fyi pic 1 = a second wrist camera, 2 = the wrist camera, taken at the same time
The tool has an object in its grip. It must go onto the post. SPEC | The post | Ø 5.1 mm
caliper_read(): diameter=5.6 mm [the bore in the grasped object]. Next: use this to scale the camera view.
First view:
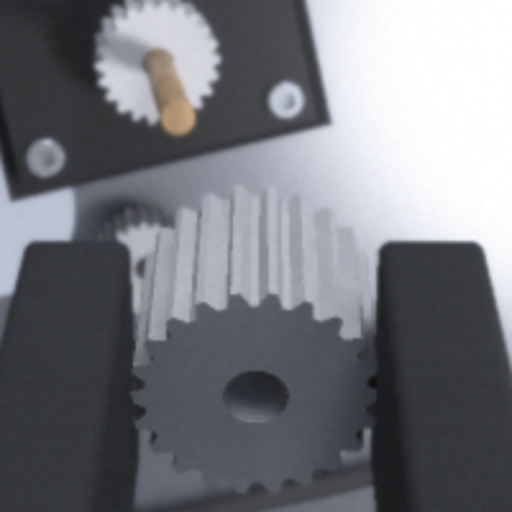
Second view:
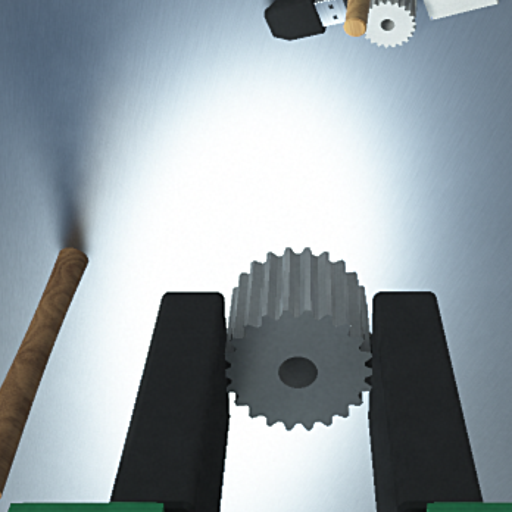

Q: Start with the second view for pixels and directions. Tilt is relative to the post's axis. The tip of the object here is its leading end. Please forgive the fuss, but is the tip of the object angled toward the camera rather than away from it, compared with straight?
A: No
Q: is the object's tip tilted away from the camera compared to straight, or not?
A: yes
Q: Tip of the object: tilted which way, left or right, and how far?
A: 5° to the left
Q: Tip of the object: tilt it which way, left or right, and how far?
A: 5° to the right
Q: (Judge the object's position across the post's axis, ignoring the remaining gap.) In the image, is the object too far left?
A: Yes
